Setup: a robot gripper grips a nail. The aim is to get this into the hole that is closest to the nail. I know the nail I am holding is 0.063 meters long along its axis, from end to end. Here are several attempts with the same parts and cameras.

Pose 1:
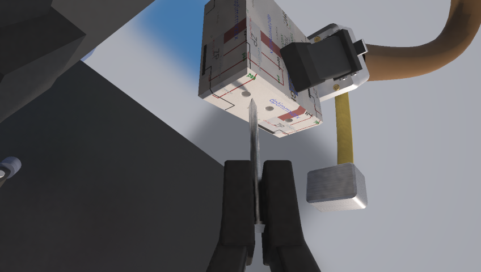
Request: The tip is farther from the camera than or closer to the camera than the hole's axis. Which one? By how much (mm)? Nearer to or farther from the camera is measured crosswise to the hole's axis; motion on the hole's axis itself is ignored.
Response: 0 mm
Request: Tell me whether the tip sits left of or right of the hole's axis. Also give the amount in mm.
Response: right, 3 mm
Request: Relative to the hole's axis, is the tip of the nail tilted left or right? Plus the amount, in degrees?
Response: 0°
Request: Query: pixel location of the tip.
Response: (252, 98)
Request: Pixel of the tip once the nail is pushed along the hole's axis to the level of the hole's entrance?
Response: (252, 93)
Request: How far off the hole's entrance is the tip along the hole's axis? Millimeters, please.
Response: 3 mm

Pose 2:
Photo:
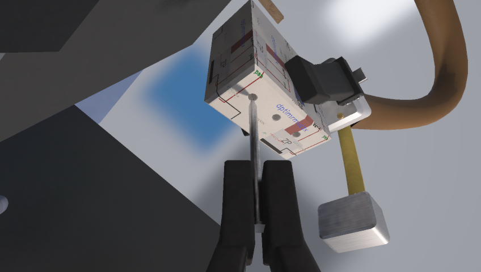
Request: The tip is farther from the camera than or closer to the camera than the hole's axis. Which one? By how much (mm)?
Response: 0 mm
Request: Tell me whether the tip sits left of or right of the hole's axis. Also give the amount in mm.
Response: 0 mm
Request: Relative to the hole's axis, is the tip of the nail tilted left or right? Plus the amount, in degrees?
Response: 0°
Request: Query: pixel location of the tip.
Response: (252, 98)
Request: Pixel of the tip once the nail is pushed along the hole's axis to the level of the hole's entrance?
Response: (252, 97)
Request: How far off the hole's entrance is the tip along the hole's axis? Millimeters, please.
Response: 1 mm
